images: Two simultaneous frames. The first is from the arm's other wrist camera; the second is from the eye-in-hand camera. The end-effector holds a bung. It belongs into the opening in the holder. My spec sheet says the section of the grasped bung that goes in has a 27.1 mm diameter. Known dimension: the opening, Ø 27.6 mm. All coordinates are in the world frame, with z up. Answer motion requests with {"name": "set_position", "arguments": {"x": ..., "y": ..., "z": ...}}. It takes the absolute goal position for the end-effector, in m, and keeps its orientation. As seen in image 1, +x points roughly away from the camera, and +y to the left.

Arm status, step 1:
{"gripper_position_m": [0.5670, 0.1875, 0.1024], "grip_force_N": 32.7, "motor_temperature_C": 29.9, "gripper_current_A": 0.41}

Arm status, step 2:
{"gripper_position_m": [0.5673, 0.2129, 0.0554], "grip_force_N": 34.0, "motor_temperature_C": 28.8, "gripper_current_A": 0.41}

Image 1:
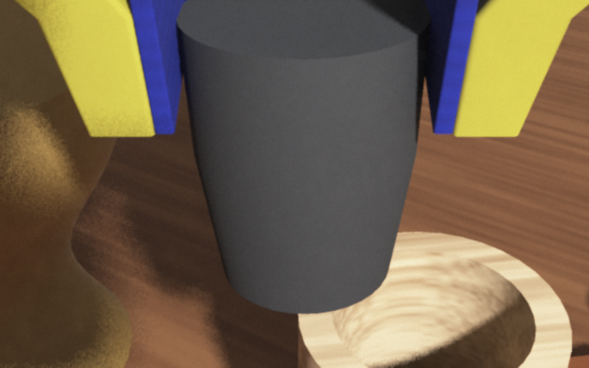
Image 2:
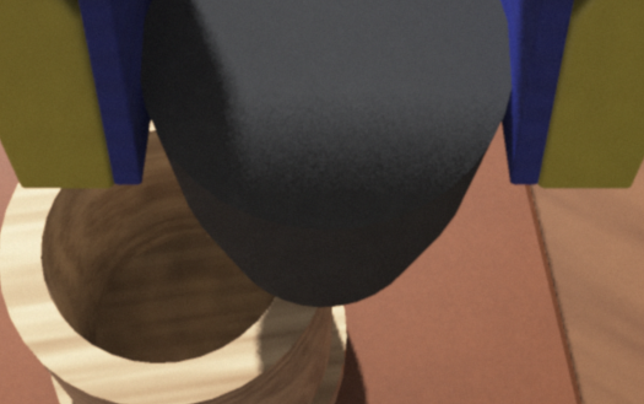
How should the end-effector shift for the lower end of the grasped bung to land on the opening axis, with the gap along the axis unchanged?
{"name": "set_position", "arguments": {"x": 0.5668, "y": 0.1956, "z": 0.0554}}
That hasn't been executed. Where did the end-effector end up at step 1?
[0.5670, 0.1875, 0.1024]
